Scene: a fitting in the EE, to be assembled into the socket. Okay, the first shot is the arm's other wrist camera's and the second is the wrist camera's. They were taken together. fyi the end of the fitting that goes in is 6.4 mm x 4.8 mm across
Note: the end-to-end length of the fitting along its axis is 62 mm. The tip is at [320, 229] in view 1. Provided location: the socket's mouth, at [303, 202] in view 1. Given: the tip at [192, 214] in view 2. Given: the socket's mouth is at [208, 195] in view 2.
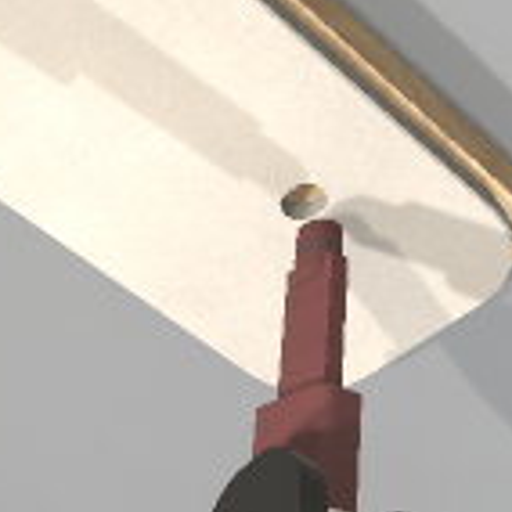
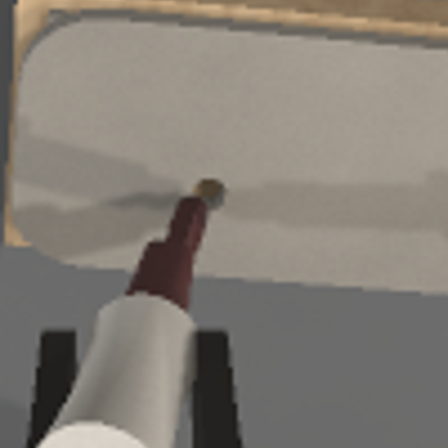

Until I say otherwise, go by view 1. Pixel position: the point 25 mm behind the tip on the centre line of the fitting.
[307, 415]

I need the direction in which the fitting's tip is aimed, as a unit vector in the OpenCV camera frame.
[0.06, -0.86, 0.50]

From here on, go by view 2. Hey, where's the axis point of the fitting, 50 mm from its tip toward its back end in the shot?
[123, 409]

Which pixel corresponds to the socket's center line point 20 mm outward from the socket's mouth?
[217, 291]

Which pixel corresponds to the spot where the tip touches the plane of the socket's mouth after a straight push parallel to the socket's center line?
[190, 197]

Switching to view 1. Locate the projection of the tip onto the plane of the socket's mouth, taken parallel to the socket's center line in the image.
[321, 210]

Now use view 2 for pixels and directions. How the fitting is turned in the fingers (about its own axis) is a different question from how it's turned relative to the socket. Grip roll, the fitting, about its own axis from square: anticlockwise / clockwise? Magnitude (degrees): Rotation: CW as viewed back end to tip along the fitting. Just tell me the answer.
Clockwise, 4°

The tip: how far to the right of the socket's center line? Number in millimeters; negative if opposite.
-3

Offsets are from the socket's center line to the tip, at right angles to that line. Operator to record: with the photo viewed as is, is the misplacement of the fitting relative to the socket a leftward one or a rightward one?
Leftward

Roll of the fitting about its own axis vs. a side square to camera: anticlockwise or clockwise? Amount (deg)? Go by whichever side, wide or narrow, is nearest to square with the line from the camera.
Can't tell exactly from this view: probably between 1° anticlockwise and 34° anticlockwise. I'd look again from closer, or from another side.

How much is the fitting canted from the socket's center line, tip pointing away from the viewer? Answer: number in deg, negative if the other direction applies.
18

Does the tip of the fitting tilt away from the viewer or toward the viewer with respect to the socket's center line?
Away

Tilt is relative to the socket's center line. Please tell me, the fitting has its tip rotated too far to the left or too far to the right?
Too far to the right.

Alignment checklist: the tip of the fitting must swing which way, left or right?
left
